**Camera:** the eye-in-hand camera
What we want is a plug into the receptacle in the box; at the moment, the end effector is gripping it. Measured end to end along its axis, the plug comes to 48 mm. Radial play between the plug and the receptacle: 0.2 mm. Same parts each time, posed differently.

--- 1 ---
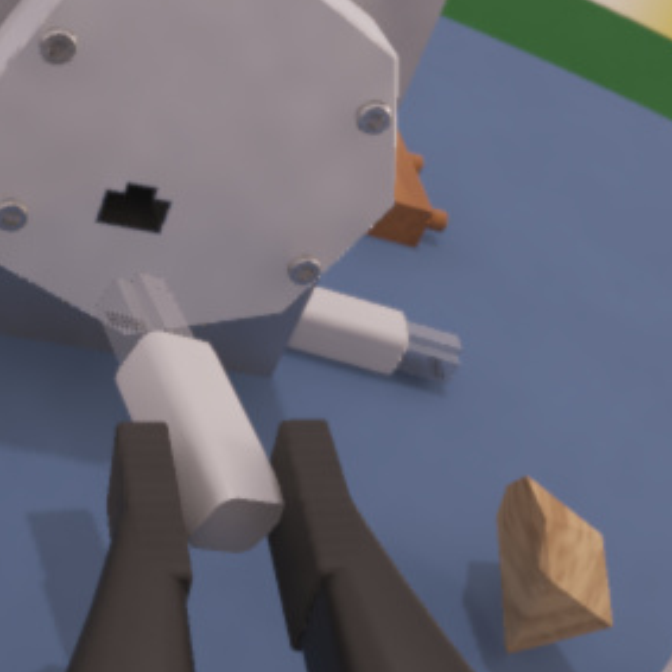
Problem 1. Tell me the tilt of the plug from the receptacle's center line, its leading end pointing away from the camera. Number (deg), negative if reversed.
-6.1
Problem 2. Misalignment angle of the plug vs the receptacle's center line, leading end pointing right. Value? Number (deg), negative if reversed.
-11.1
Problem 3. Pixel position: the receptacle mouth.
(133, 211)
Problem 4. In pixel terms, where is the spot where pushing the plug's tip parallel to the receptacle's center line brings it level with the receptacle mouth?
(118, 218)

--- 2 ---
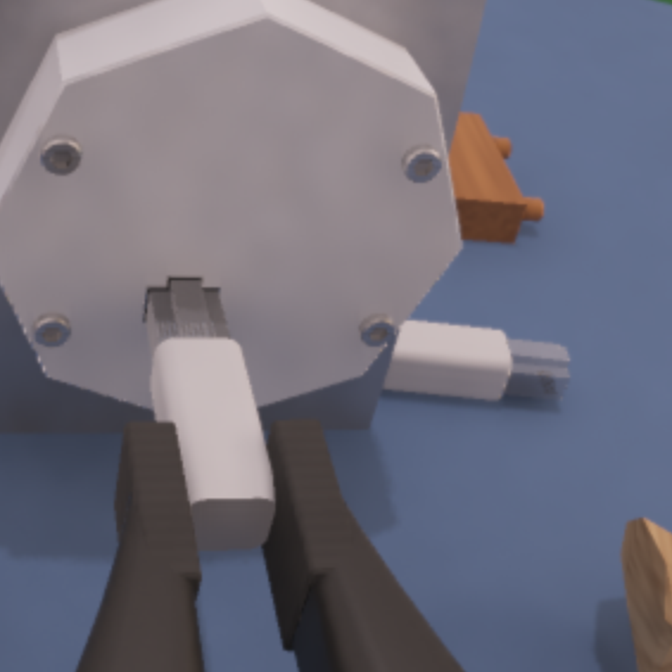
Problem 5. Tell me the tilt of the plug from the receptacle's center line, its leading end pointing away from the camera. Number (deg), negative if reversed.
0.0
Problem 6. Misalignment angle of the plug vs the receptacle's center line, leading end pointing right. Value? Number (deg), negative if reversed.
0.0
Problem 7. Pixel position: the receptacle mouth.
(181, 304)
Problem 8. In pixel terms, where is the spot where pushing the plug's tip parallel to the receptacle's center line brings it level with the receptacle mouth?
(181, 304)

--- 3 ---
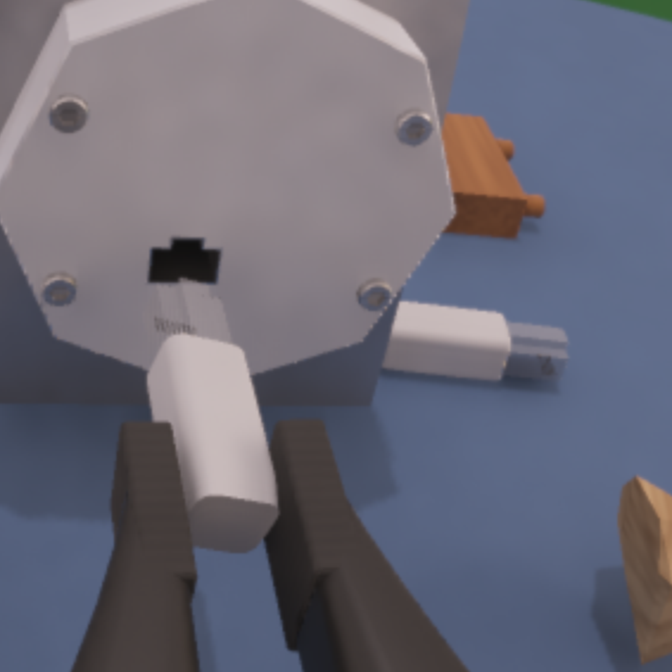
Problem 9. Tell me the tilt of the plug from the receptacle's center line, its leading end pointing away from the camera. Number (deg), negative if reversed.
-2.4
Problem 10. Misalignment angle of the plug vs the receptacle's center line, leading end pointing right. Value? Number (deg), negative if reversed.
-0.6
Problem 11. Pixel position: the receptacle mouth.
(184, 265)
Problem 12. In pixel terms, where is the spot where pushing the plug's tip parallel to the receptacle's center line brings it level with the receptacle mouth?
(174, 270)

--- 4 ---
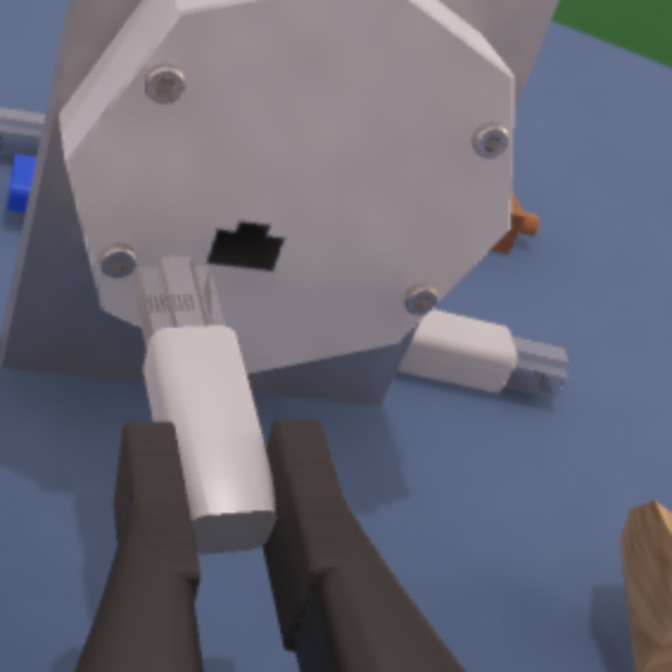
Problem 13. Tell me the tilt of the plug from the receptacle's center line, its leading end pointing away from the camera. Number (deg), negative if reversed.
-10.1
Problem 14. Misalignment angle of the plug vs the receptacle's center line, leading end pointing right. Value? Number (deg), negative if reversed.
-0.2
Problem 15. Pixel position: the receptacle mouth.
(245, 250)
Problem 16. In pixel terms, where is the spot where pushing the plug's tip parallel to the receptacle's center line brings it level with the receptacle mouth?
(164, 247)

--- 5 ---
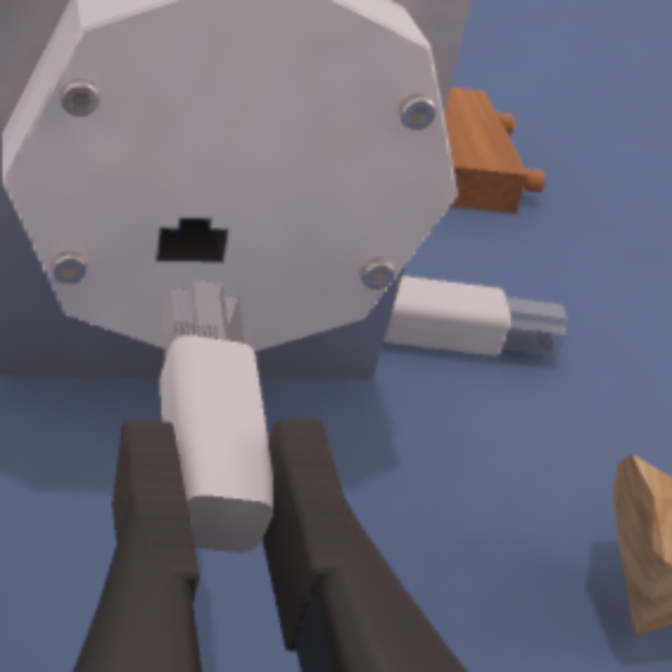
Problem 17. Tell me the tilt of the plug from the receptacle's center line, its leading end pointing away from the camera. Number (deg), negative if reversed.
1.2
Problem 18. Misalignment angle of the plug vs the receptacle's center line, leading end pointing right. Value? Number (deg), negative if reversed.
3.2
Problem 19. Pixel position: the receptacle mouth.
(191, 245)
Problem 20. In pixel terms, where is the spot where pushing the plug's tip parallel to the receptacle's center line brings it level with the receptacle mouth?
(188, 251)

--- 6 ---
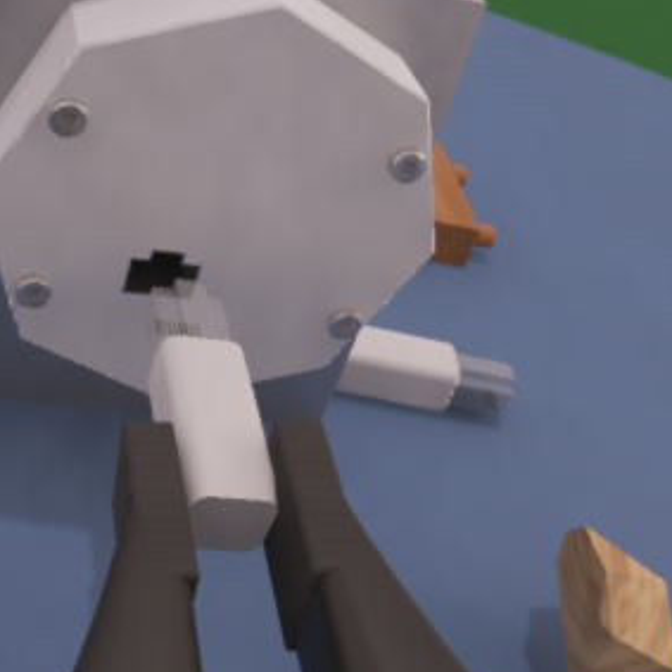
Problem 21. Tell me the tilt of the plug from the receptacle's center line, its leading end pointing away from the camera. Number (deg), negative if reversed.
0.0
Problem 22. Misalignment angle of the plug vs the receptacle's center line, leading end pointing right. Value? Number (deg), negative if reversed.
0.0
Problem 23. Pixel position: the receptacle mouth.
(161, 278)
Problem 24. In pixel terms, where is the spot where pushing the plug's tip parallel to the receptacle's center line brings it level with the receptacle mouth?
(175, 278)

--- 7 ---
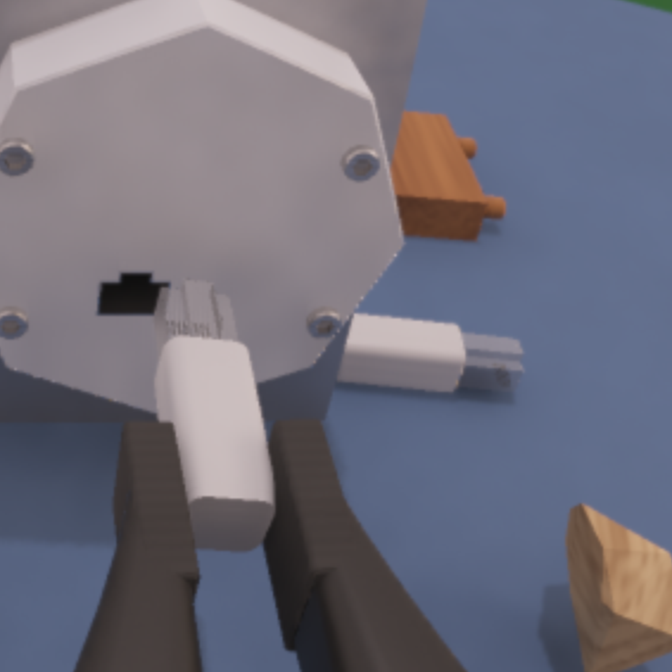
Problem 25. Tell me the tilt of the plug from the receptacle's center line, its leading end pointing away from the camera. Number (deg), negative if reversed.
0.6
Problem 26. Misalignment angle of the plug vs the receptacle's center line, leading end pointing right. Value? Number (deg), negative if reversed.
2.2
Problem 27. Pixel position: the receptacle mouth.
(133, 298)
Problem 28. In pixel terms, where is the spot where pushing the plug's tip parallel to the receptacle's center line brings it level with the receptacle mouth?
(182, 272)

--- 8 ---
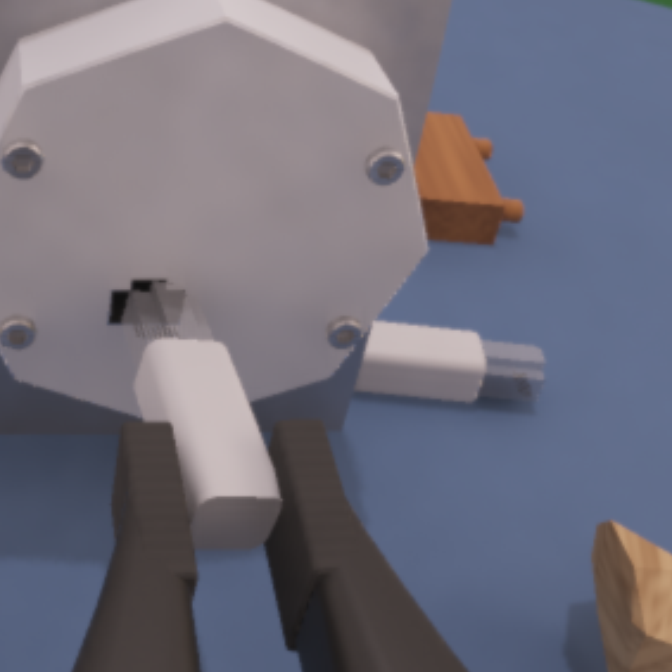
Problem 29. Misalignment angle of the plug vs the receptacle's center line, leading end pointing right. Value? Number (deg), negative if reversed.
-5.6
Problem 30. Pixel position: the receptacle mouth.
(146, 307)
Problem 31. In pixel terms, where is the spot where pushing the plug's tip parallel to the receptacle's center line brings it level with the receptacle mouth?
(157, 303)
